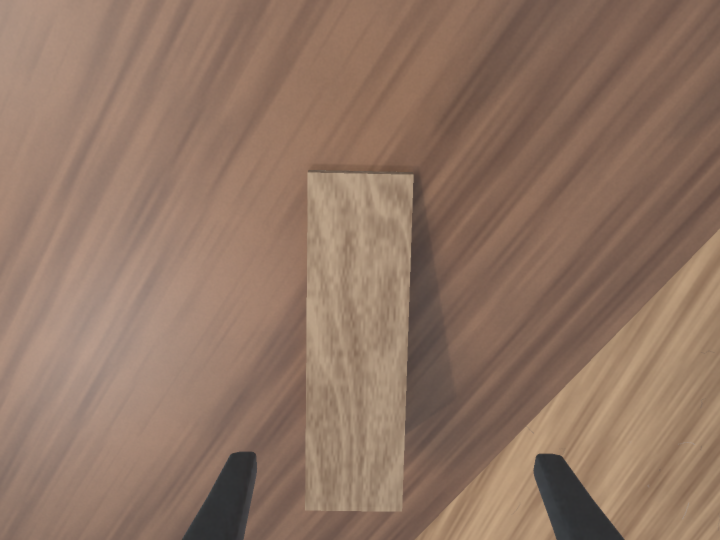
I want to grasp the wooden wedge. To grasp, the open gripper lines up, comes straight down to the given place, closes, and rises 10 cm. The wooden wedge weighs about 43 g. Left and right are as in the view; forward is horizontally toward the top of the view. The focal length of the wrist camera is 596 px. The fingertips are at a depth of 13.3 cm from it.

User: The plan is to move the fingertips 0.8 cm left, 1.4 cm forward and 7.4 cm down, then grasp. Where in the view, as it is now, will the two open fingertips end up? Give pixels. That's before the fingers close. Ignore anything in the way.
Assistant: (262, 265) and (452, 267)

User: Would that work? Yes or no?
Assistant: Yes
